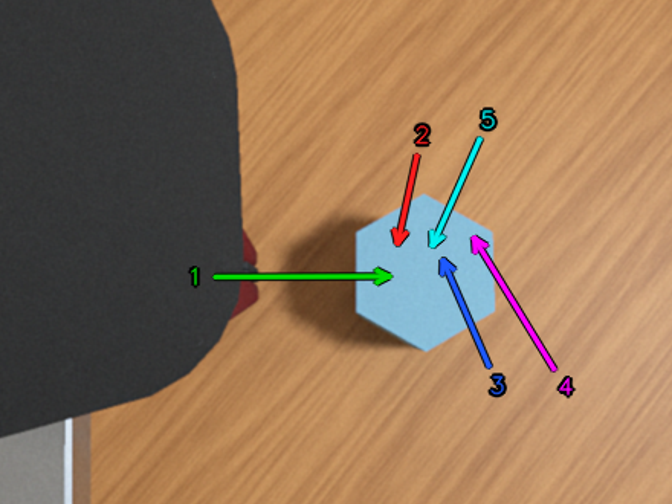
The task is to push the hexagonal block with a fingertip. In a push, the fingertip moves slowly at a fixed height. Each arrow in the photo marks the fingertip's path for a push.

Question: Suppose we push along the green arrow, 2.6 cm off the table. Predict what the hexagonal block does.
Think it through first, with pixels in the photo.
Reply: The push goes from (215, 277) to (389, 276).
In the photo, it goes mostly right.
The center of mass is at (419, 278).
The push's line passes through the center of mass.
Pushing right, through the center of mass, slides it with almost no turn.
Answer: It slides along with almost no turn.
